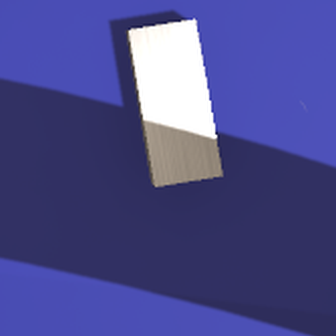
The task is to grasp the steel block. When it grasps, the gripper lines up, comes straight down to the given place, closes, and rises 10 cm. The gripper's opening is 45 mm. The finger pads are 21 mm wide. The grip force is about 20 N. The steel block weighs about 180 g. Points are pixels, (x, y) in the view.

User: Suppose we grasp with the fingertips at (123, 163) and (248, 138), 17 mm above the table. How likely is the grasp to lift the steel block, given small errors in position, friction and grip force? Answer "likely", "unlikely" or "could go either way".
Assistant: could go either way
